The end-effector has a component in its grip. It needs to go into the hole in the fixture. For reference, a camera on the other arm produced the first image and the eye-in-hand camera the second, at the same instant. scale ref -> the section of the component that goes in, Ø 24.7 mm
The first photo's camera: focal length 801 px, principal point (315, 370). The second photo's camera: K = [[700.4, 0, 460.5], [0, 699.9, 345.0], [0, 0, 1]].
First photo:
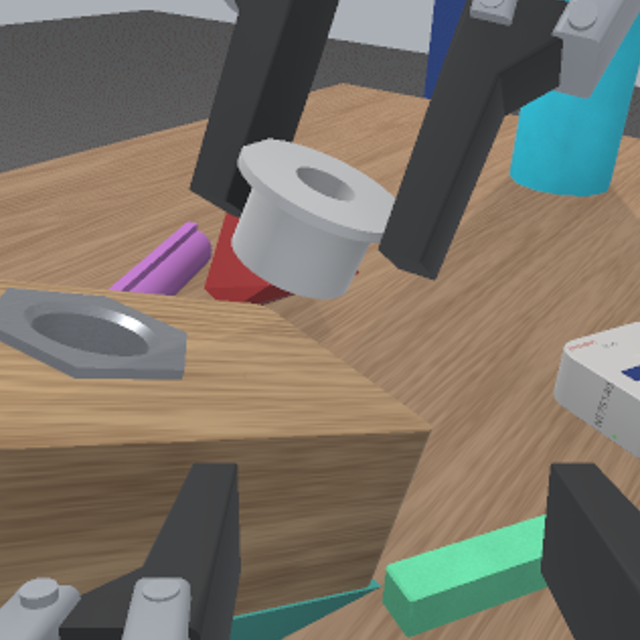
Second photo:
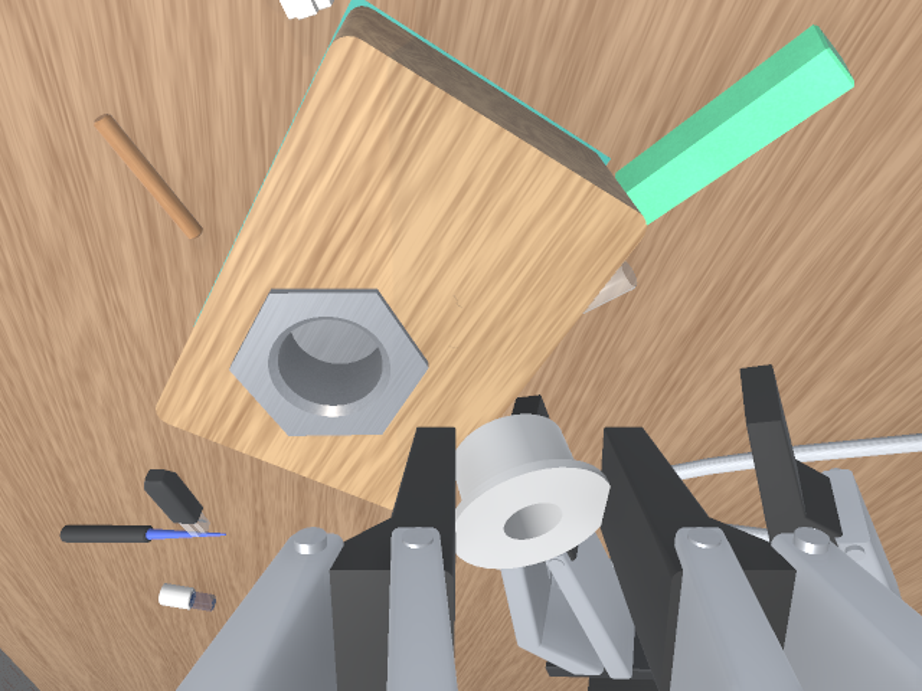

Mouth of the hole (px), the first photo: (93, 327)
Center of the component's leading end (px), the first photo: (290, 262)
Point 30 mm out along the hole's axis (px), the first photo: (123, 198)
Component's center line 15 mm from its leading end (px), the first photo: (321, 195)
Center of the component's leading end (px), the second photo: (508, 453)
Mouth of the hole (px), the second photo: (329, 368)
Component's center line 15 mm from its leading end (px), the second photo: (529, 511)
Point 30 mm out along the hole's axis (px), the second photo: (316, 448)
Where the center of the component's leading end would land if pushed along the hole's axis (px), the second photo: (493, 371)
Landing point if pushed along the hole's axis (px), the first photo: (247, 402)
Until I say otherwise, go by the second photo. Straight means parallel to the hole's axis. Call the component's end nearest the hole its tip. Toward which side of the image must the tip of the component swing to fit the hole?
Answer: Right
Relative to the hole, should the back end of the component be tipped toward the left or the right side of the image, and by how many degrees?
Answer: Toward the left side, 10 degrees
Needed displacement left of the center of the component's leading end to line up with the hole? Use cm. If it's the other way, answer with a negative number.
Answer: 4.08
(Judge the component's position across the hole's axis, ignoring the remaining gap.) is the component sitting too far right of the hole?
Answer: yes
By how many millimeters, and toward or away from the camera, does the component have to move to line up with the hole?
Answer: 1.0 mm toward the camera.
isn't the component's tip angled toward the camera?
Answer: yes
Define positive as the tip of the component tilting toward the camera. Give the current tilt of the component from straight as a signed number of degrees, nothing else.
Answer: 10
